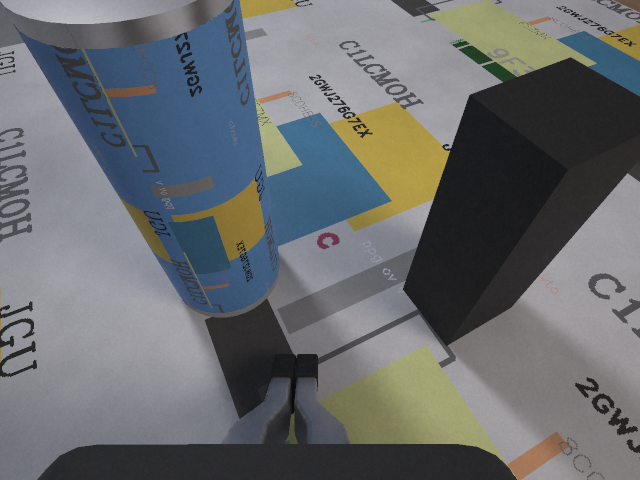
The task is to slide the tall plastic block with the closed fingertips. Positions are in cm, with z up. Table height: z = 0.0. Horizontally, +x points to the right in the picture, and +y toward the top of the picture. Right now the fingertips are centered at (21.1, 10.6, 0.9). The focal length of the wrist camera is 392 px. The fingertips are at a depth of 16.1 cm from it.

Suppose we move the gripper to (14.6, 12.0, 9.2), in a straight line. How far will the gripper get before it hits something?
All the way
